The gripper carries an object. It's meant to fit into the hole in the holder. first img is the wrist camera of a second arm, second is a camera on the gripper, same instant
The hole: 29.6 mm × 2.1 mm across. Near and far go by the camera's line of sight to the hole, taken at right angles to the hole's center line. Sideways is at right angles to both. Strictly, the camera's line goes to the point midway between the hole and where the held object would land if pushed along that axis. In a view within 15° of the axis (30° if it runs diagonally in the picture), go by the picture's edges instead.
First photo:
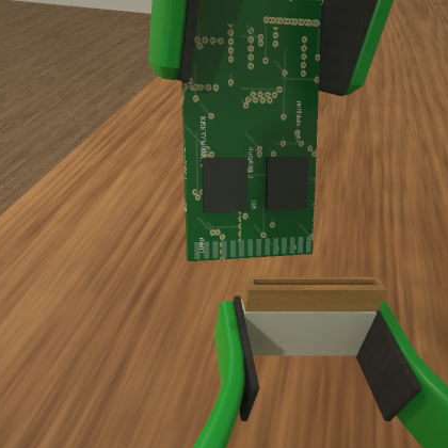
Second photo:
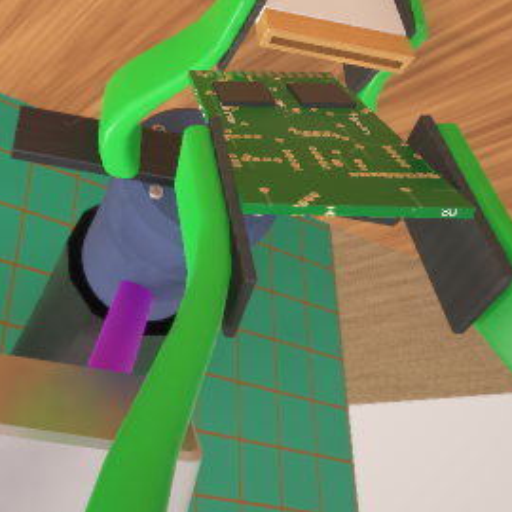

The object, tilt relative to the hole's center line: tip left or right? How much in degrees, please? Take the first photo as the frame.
Right, 12°
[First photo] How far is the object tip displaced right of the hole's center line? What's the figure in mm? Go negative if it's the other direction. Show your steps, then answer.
Tip at [251, 257], hole at [315, 282]
Gap along the axis ≈ 8.7 mm
Pushed straight in, it lands at [245, 288]
Its miss has a component of 66.2 px left
Scale that way ≈ 4.4 px/mm
Offset = 66.2 / 4.4 = 15.0 mm
Final answer: -15.0
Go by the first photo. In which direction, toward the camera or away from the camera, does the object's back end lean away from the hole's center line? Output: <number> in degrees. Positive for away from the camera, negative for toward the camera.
25
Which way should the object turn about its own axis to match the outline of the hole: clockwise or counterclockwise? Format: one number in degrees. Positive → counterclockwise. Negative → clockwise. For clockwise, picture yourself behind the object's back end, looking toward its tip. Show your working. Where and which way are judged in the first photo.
Across its tip, its midline runs from [187, 261] to [310, 253]
Matched to the hole, that would run from [185, 259] to [317, 254]
So it's rolled about 12° counterclockwise
Final answer: -12
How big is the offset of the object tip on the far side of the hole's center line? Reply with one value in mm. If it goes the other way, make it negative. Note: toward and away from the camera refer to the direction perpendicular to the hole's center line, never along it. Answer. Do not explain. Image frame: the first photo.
-9.0
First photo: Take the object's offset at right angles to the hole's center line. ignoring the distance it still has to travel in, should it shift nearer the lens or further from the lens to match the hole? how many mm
further from the lens, 9.0 mm
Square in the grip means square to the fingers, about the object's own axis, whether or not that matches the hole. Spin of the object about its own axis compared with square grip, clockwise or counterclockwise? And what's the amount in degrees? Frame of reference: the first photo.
Clockwise, 1°
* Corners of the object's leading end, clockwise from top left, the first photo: [186, 260], [308, 253], [312, 254], [188, 261]
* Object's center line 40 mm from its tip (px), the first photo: [252, 58]
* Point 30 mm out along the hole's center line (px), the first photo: [355, 156]
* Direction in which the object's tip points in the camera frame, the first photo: [0.04, 0.98, 0.18]
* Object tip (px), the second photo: [258, 74]
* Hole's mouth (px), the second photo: [336, 52]
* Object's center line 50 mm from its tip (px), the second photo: [342, 189]
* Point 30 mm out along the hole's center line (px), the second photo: [365, 164]
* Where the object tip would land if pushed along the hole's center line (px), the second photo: [254, 46]
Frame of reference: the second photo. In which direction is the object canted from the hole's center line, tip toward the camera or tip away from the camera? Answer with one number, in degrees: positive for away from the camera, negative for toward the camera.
25
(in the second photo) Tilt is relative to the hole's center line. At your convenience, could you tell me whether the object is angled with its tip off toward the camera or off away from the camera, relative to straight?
Away
